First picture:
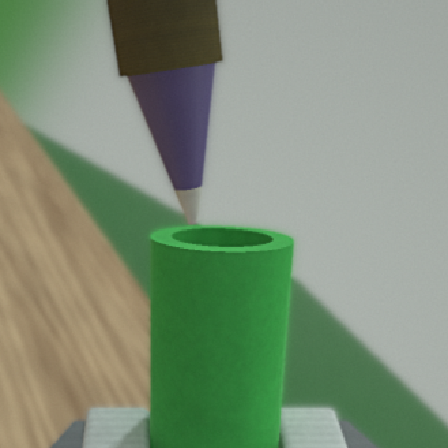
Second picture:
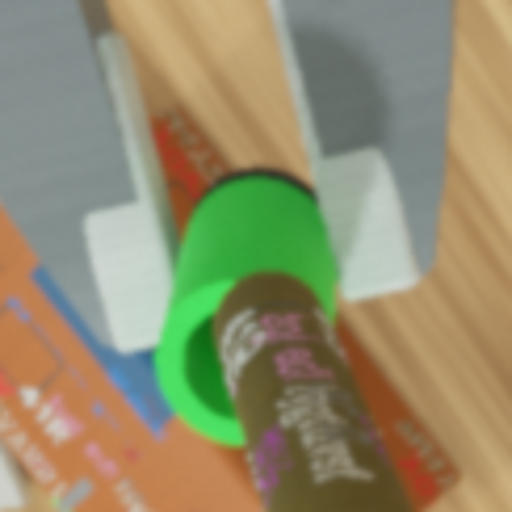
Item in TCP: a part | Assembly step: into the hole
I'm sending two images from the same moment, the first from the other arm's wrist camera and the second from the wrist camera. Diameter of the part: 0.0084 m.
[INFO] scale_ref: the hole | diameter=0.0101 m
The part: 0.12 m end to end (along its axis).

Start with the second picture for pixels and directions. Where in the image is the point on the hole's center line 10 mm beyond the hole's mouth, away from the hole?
(235, 413)
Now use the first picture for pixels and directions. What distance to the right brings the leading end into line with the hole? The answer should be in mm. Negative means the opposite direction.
3
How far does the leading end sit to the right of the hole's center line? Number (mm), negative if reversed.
-3
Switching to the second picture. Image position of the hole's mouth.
(243, 365)
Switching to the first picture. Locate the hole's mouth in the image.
(222, 237)
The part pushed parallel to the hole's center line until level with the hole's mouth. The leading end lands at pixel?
(192, 251)
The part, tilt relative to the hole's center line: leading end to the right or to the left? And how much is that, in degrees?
9 degrees right
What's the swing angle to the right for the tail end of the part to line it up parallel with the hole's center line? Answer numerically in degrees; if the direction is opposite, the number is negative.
9
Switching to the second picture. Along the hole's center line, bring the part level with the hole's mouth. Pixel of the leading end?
(256, 272)
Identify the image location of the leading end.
(255, 283)
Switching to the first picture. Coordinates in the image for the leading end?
(193, 223)
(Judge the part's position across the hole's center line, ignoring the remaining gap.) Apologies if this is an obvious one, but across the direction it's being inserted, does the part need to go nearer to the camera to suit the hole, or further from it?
further
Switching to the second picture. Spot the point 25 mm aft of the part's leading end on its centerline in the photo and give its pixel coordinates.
(289, 378)
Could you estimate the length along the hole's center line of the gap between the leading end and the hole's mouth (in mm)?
2
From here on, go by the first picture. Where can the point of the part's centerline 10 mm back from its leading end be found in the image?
(175, 99)
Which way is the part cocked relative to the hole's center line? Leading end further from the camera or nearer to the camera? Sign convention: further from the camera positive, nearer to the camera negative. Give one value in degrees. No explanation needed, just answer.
3
